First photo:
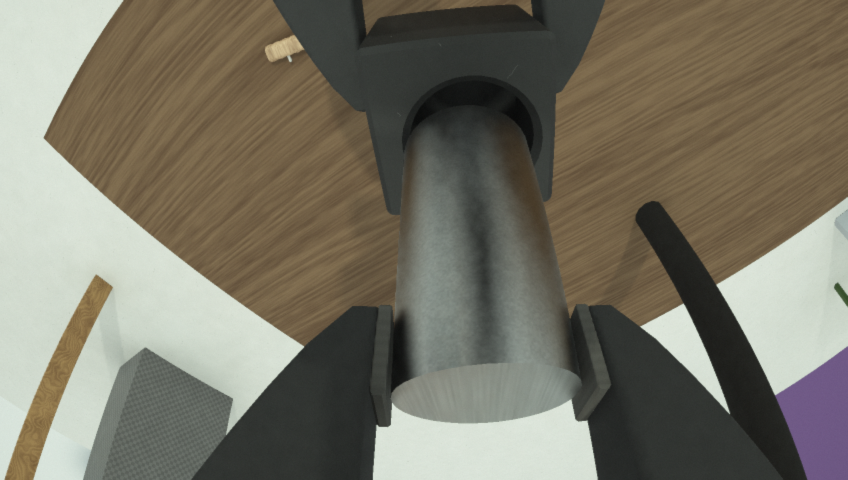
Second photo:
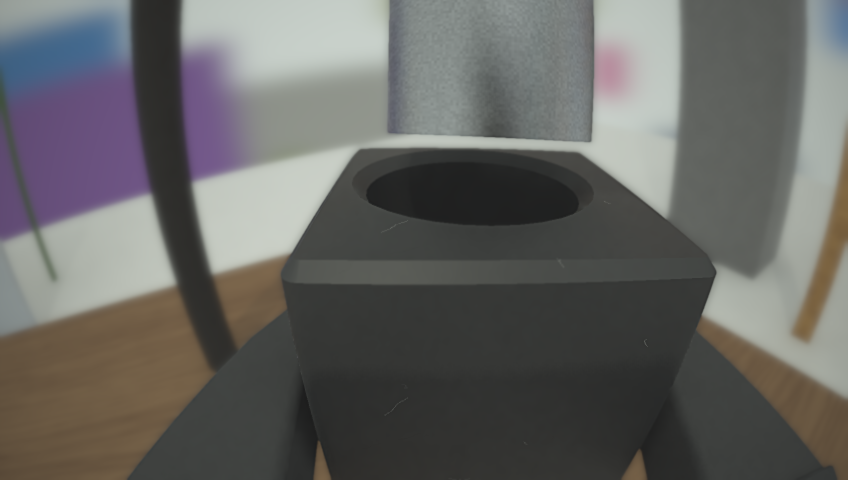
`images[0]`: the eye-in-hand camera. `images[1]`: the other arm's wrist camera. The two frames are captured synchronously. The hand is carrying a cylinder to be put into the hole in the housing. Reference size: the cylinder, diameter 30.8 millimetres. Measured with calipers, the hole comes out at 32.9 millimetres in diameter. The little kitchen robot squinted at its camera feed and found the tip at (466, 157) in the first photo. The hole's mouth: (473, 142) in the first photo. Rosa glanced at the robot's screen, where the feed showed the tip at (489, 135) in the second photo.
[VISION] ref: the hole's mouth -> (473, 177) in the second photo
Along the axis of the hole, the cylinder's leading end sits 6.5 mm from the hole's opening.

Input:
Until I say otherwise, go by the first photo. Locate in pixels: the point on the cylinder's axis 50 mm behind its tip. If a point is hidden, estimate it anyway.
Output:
(483, 346)

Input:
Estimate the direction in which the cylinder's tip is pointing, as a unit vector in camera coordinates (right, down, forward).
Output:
[0.01, -0.77, 0.64]

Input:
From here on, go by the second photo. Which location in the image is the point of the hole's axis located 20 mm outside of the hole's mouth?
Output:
(477, 44)

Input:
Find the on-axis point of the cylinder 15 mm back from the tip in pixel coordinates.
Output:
(491, 37)

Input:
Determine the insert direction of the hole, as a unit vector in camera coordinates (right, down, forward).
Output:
[0.00, 0.90, 0.43]

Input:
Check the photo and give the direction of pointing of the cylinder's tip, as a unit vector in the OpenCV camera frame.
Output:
[-0.02, 0.96, 0.27]

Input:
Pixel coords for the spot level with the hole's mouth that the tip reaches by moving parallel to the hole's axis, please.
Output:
(487, 176)

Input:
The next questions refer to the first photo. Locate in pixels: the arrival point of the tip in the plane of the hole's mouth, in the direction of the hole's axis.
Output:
(464, 145)

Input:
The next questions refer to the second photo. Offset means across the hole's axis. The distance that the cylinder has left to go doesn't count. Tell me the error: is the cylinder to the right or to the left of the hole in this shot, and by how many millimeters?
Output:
To the right, 2.1 millimeters

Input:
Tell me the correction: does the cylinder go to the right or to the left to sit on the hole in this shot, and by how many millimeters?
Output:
To the left, 2.1 millimeters

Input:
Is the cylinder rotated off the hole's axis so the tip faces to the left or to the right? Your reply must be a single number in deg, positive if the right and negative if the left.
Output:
0

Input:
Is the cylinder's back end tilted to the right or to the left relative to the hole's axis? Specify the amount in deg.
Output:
0°

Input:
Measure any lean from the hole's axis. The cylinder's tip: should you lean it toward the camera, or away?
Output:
away

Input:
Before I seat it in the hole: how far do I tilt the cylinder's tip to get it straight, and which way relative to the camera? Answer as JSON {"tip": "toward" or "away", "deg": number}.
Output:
{"tip": "away", "deg": 10}

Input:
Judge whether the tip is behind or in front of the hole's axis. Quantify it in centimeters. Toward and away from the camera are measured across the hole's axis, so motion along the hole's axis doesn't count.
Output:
Behind, 0.10 cm

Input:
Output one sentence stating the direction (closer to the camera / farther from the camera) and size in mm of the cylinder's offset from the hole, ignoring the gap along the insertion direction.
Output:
The cylinder is 1.0 mm farther from the camera.

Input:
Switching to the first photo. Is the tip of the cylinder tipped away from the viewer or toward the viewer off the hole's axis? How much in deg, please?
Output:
Toward, 10°
